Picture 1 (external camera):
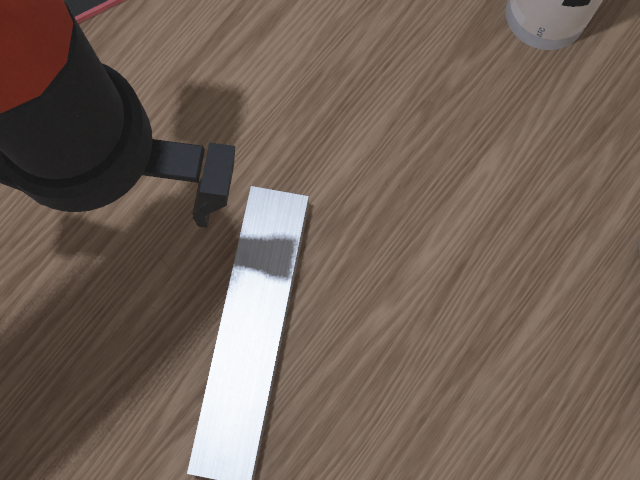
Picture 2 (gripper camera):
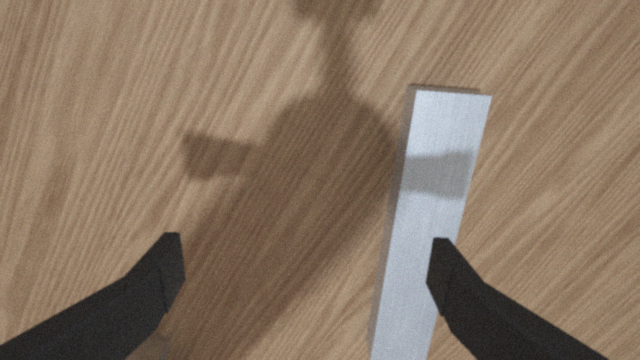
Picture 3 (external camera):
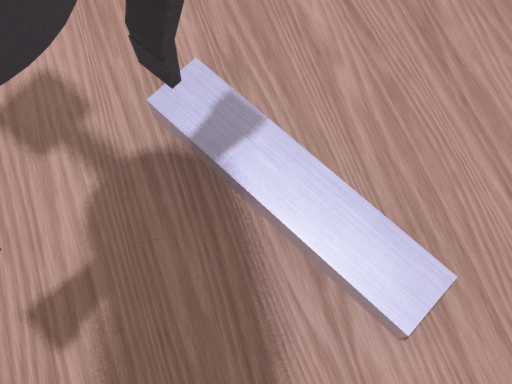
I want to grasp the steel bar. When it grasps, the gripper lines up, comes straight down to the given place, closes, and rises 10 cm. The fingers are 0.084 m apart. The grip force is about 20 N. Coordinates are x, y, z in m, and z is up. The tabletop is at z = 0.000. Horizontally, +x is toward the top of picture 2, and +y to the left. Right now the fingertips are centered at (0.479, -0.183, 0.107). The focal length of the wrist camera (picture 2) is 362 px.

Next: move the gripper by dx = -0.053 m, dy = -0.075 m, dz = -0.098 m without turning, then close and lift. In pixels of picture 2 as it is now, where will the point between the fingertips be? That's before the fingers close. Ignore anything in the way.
(425, 239)

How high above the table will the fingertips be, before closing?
0.009 m

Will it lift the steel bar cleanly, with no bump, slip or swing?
Yes
